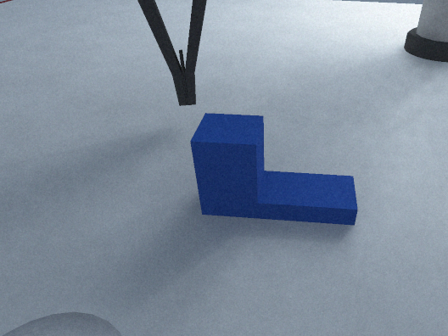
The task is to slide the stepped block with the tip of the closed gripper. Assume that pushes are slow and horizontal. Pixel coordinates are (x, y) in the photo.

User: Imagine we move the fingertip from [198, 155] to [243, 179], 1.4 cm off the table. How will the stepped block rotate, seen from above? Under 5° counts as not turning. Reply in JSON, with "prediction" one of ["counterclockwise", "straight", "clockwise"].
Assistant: {"prediction": "counterclockwise"}
